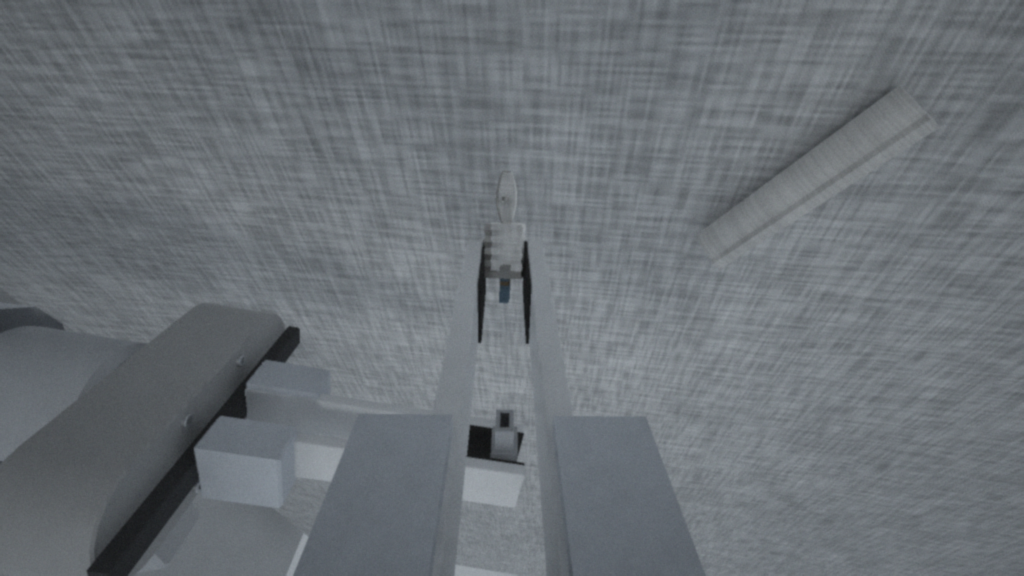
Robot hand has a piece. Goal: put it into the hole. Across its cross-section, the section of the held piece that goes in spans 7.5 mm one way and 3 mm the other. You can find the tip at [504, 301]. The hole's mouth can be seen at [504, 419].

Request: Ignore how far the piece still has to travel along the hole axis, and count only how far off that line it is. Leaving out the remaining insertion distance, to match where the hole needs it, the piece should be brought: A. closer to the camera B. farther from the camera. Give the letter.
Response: A
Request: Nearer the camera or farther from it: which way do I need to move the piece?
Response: Nearer the camera.
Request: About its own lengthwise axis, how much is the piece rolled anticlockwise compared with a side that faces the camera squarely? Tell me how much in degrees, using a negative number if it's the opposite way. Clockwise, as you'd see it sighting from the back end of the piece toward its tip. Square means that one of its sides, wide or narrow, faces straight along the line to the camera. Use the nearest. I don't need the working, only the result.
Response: -5
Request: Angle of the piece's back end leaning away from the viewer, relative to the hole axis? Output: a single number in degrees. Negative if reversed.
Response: 18
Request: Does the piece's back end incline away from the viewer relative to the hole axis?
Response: yes
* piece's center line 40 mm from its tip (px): [507, 179]
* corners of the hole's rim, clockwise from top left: [500, 412], [509, 412], [509, 427], [499, 427]
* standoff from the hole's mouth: 5.05 cm
